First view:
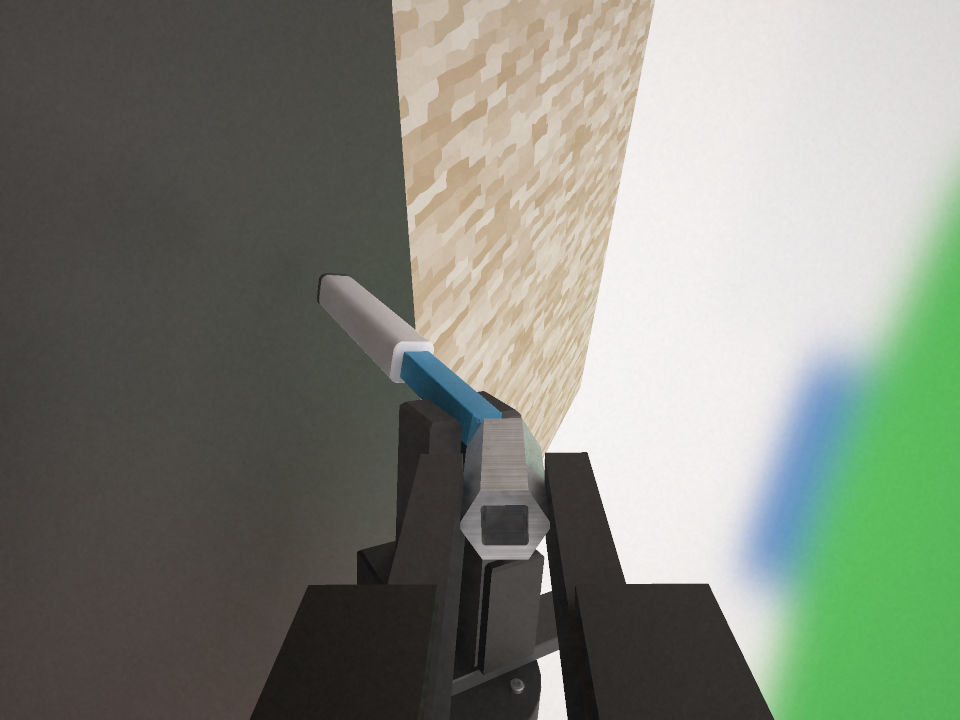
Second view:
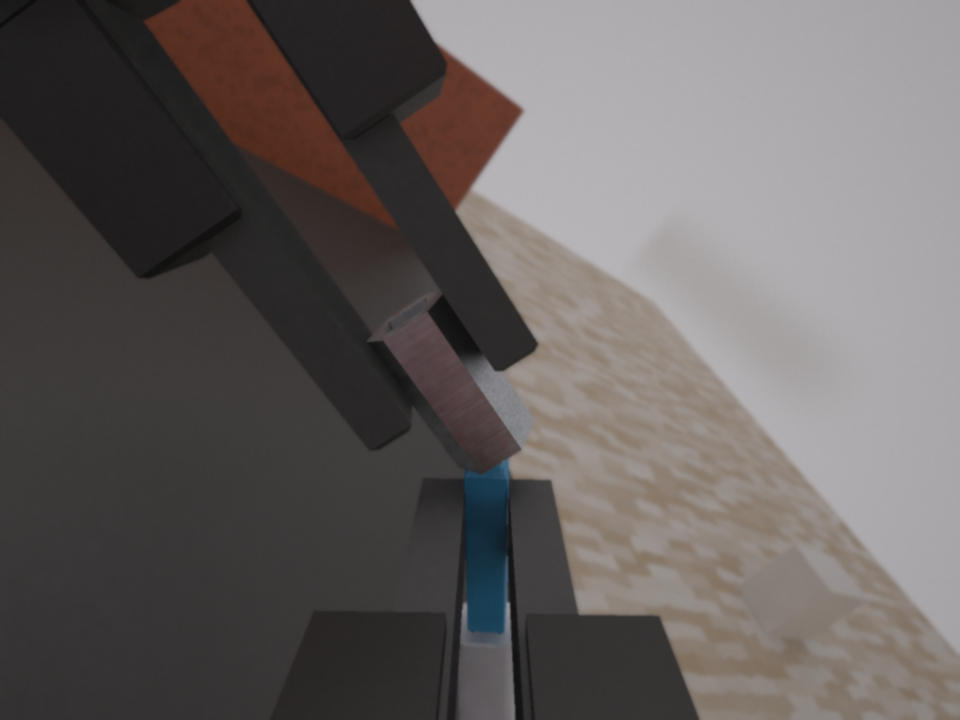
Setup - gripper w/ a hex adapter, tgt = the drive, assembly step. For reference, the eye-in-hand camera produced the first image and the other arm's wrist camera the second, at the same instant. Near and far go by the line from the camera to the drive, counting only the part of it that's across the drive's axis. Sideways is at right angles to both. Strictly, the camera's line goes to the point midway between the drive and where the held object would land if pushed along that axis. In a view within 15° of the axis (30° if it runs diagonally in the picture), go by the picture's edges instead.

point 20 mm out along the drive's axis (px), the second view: (486, 379)
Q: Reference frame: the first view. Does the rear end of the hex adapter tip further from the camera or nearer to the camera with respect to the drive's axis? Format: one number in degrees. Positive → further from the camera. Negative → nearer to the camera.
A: -25
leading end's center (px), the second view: (497, 444)
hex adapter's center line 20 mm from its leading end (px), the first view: (504, 488)
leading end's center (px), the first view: (503, 447)
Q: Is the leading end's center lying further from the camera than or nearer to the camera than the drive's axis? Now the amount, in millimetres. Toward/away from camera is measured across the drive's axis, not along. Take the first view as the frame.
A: 3.0 mm further
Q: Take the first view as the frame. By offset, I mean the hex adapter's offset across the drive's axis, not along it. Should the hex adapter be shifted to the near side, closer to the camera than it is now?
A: Yes
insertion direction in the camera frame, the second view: [0.01, 0.92, 0.40]
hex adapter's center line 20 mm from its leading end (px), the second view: (446, 372)
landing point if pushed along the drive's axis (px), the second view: (496, 465)
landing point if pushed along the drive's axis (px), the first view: (493, 437)
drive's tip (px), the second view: (487, 459)
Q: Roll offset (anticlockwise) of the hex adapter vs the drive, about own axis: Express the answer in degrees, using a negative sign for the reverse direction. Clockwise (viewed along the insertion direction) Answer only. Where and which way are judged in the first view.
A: 13
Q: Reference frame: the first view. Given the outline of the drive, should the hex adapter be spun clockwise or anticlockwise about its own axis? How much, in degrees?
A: 13° clockwise
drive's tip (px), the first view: (487, 432)
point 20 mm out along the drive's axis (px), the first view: (529, 471)
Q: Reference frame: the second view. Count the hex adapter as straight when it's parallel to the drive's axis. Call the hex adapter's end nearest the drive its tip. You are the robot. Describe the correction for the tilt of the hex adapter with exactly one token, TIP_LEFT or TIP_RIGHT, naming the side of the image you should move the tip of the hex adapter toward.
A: TIP_LEFT
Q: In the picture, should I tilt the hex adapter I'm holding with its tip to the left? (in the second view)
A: Yes
